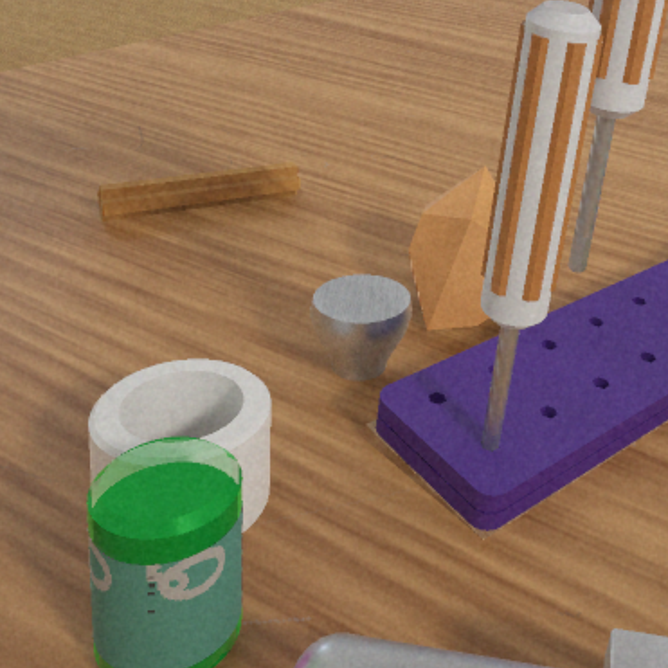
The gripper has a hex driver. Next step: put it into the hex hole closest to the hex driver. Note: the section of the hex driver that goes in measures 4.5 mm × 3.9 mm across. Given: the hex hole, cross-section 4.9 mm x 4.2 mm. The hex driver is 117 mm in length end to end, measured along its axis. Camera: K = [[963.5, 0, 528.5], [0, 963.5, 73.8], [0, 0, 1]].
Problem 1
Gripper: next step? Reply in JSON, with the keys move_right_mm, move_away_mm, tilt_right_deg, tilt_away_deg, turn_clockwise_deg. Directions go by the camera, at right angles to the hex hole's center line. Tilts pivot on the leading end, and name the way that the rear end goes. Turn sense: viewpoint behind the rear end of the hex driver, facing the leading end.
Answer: {"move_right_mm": 0.1, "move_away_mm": 0.1, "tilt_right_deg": 0, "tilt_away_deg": 0, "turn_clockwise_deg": 0}
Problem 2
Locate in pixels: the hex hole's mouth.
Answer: [548, 411]
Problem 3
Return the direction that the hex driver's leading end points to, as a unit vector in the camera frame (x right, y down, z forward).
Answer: [-0.15, 0.93, 0.33]
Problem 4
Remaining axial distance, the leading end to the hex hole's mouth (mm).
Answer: 42.7 mm
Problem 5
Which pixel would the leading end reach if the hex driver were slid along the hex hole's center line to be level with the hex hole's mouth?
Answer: [548, 412]
